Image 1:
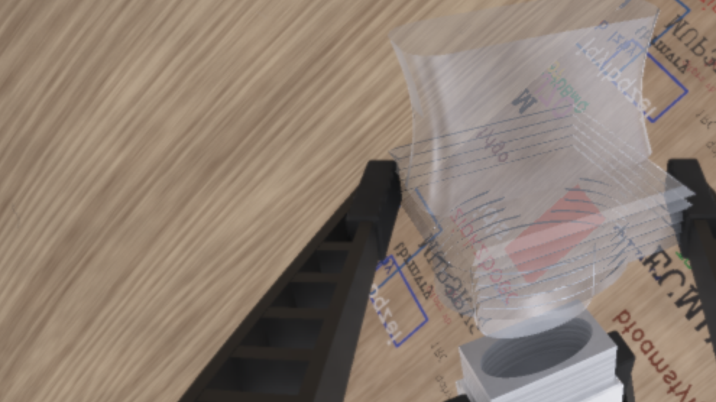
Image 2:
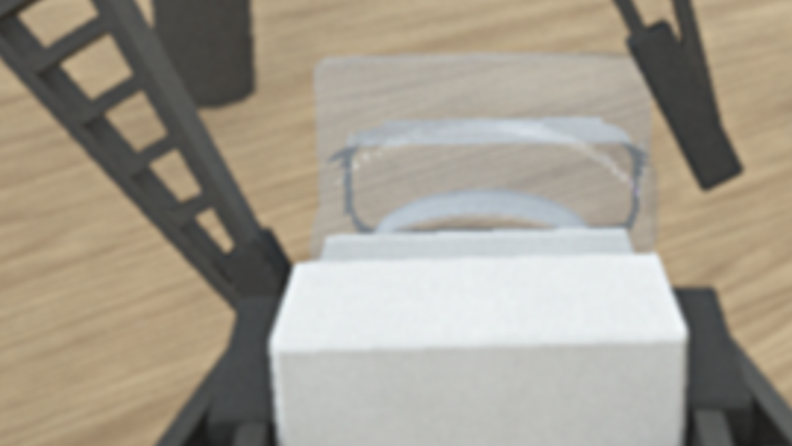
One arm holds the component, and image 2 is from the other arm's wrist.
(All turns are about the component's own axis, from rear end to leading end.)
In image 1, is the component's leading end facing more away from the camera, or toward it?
away
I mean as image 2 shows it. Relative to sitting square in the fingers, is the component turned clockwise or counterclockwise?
clockwise
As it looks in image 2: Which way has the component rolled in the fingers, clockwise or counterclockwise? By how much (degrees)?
clockwise, 27°
